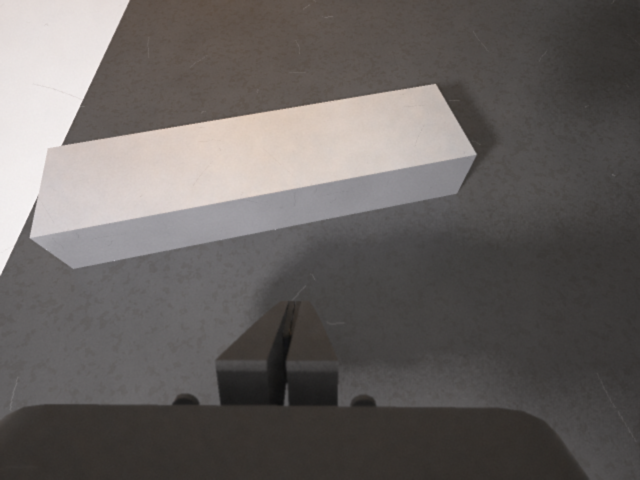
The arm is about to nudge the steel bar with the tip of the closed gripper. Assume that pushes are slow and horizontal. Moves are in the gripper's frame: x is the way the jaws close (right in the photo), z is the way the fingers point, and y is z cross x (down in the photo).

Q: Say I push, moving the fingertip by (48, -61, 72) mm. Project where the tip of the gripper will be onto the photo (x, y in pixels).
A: (411, 117)

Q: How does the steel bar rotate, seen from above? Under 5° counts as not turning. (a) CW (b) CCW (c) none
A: b

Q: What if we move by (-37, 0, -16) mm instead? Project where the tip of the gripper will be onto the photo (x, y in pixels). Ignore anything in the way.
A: (163, 351)
